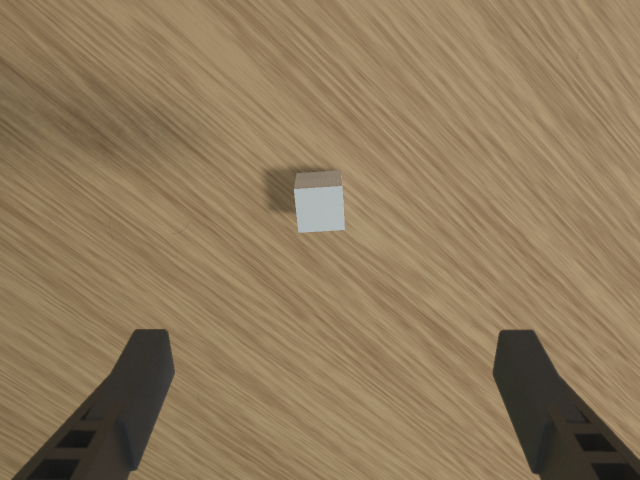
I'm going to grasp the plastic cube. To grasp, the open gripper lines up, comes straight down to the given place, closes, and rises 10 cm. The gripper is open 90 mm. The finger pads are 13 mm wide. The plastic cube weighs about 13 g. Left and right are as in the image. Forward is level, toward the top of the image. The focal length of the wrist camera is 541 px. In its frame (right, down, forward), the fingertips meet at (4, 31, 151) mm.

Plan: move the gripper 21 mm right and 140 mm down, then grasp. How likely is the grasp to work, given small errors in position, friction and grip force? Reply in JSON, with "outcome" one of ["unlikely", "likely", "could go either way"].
{"outcome": "unlikely"}

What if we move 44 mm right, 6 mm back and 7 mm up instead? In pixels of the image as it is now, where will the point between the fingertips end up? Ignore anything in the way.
(495, 388)

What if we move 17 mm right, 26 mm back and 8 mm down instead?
(385, 405)

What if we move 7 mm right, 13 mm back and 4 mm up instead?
(357, 399)
